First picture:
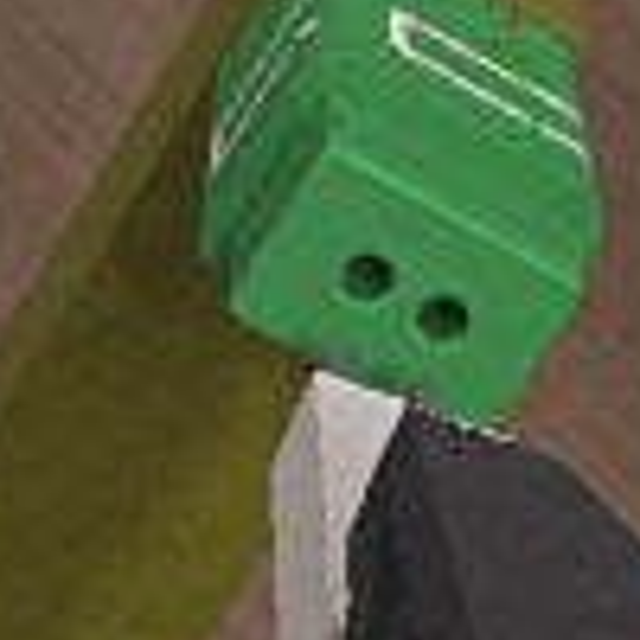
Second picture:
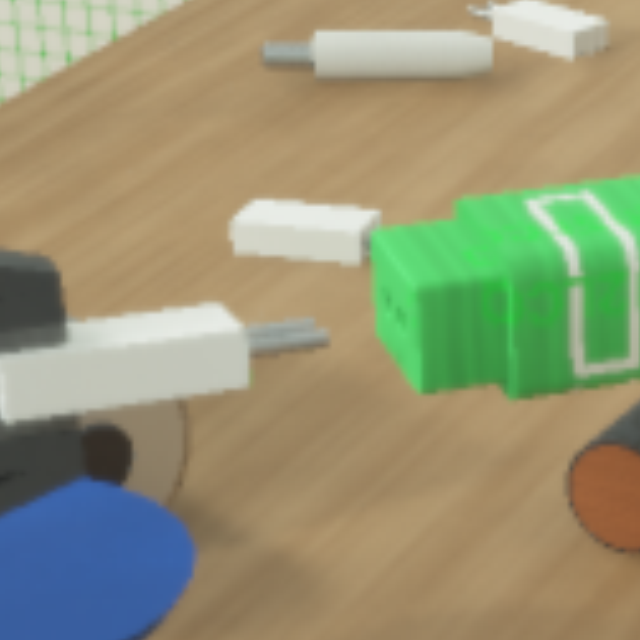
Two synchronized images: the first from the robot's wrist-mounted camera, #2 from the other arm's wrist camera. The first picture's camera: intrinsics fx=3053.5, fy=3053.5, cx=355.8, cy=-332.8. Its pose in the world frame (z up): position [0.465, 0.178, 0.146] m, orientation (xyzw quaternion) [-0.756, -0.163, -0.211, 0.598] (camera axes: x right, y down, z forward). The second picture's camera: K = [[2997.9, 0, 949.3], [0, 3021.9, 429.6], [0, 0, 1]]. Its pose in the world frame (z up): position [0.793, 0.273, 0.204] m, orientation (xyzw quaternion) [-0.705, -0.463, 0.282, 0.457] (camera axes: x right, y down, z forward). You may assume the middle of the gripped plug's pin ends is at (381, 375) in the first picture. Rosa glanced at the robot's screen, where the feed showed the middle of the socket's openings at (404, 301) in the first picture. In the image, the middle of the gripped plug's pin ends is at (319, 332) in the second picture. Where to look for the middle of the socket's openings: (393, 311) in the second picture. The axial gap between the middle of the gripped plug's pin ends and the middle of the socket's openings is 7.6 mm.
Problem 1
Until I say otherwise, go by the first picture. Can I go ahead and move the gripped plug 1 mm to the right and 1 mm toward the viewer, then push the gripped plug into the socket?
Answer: Not yet. Swing the gripped plug's tail end 2° to the left, pivoting on its tip. Roll it 8° clockwise, as seen from its tail end. Then make that move, and push it straight in.
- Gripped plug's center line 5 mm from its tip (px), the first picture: (386, 418)
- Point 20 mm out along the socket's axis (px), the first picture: (413, 469)
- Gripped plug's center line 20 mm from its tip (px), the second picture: (124, 360)
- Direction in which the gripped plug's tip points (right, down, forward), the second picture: [0.89, -0.15, 0.42]
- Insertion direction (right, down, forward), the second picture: [0.91, -0.15, 0.38]
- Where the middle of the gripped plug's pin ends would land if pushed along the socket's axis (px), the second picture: (392, 322)
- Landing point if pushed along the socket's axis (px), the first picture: (379, 315)
